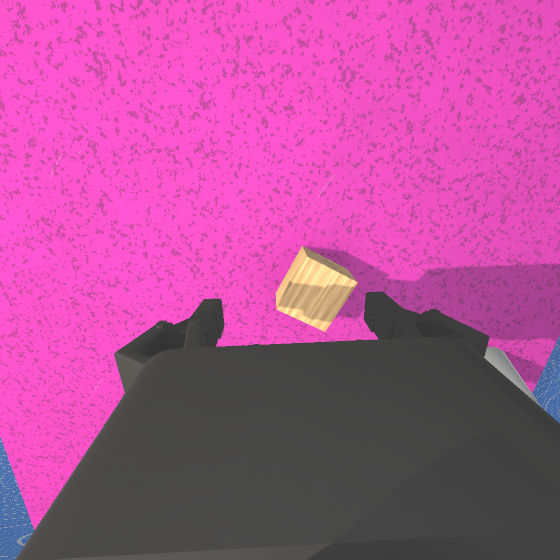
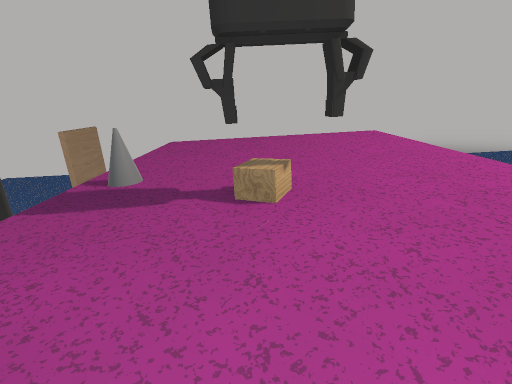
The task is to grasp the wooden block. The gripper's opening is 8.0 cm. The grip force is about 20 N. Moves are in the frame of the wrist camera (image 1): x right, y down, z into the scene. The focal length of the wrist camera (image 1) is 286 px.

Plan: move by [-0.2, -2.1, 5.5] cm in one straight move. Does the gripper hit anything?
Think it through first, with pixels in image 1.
Path of the gripper's tip: [294, 309] to [288, 274]
Height above the table: 6.9 cm to 1.1 cm
After 4.0 cm, a finger hits the wooden block at [347, 277].
Answer: Yes.
